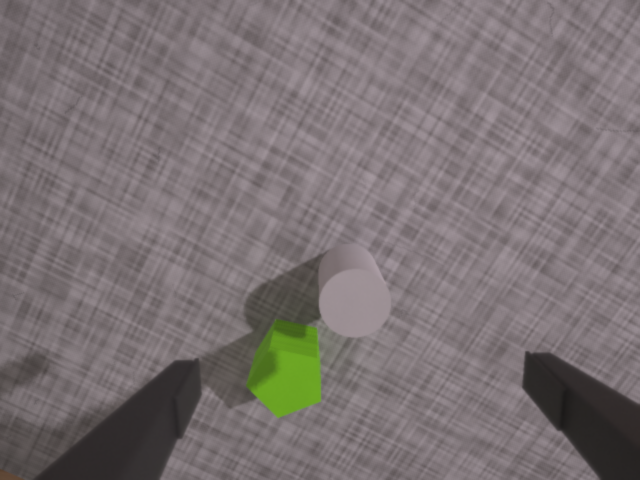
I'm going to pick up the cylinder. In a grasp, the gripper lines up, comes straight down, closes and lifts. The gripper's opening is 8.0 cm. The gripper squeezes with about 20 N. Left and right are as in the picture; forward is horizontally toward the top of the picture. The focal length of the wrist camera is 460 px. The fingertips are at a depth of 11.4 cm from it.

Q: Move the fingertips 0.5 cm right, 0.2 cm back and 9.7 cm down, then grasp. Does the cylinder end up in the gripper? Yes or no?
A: Yes

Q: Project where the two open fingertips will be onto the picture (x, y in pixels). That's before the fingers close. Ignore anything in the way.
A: [264, 272] and [440, 269]

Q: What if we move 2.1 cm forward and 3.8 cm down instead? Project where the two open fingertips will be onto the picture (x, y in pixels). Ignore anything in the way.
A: [226, 256] and [477, 251]

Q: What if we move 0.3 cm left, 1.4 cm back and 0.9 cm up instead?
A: [181, 451] and [522, 443]
